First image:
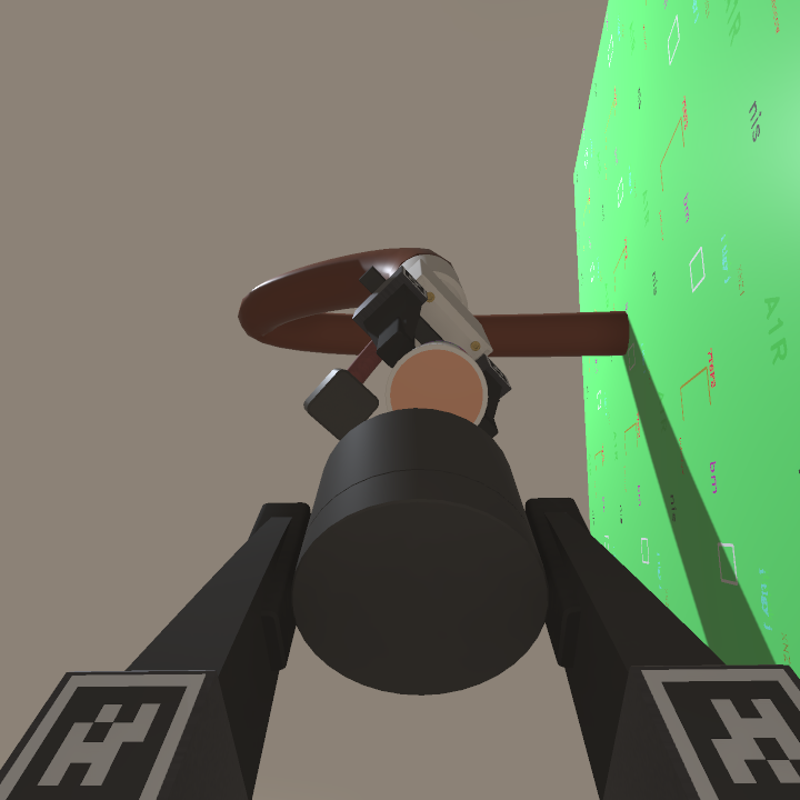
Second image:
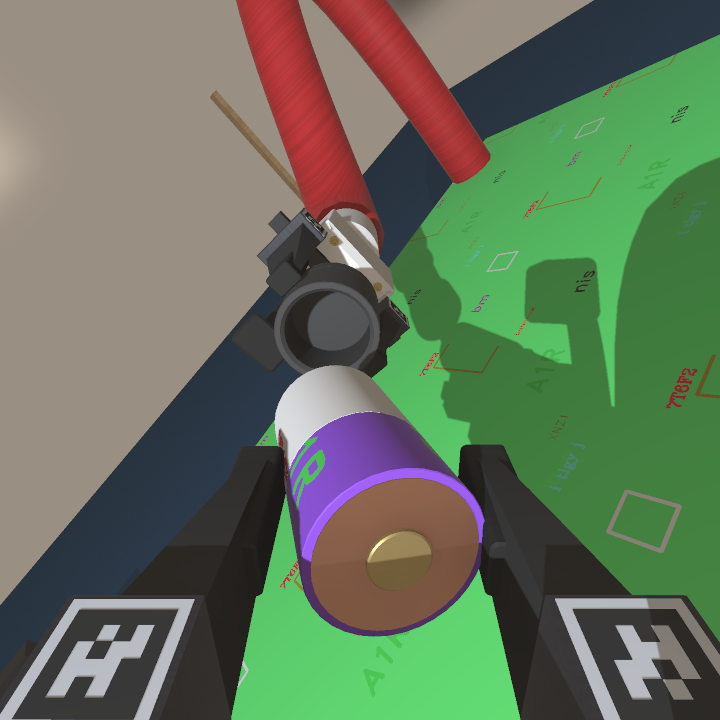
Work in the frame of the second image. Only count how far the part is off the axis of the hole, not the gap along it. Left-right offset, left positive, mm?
-6.6 mm
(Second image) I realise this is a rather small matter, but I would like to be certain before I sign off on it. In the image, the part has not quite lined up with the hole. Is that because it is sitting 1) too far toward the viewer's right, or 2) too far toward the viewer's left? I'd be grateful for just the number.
1
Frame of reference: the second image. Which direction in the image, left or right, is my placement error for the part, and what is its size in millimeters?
Right, 6.6 mm
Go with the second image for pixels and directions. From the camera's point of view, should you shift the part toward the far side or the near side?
The near side
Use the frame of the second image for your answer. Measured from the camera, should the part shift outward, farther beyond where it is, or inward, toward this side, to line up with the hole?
Inward
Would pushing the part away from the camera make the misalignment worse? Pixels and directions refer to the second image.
Yes
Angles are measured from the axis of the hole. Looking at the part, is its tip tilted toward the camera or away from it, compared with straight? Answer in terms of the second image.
away
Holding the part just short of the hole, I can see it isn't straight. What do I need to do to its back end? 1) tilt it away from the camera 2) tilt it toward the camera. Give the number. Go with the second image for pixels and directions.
1
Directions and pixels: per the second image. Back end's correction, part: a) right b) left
b
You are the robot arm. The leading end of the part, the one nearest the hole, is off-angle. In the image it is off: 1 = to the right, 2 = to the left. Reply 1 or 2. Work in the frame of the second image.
2
